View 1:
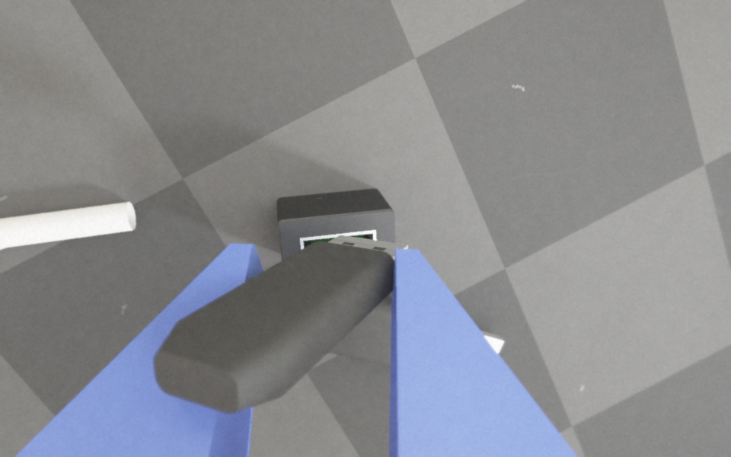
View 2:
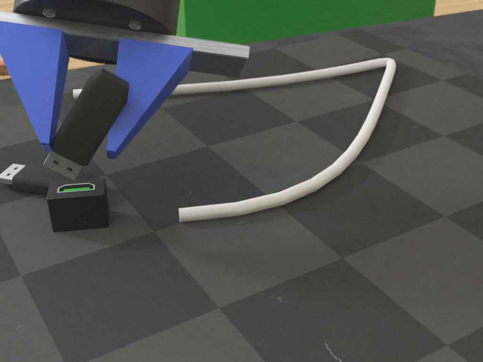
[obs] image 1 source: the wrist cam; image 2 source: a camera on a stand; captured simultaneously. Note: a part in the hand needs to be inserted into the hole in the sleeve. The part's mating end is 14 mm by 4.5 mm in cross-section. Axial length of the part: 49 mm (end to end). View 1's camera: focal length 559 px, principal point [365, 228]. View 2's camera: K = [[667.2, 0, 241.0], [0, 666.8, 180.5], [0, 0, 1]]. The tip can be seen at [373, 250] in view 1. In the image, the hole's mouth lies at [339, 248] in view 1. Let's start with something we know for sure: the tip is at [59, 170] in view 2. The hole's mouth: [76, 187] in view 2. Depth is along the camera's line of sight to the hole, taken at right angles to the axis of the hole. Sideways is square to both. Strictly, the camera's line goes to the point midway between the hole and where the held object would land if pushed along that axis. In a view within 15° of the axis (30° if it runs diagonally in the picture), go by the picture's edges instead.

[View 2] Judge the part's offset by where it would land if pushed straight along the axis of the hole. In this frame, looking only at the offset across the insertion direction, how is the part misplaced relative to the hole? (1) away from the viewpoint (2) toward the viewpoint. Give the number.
2

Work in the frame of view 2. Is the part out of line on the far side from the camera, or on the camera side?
On the camera side, 1.9 mm.

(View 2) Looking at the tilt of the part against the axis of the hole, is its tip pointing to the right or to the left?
left

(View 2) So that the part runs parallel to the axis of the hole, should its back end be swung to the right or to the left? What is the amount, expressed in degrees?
33° left

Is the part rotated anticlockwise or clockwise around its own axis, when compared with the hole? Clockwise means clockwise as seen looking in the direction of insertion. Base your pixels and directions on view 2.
clockwise

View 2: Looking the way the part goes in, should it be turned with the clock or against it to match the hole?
Against it

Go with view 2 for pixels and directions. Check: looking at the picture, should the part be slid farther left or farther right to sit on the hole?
Farther right

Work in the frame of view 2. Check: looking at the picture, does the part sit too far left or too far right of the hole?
Too far left

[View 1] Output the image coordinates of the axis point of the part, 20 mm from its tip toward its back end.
[321, 289]

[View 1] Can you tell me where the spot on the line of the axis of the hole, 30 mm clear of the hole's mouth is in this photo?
[361, 315]

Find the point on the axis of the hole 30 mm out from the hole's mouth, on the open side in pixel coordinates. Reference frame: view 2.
[66, 124]

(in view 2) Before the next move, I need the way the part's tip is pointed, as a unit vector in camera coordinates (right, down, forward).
[-0.56, 0.73, 0.40]

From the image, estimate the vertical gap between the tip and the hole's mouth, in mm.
10.5

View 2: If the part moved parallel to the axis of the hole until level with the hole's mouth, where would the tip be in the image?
[62, 191]

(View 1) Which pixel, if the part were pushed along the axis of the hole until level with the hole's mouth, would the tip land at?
[364, 232]
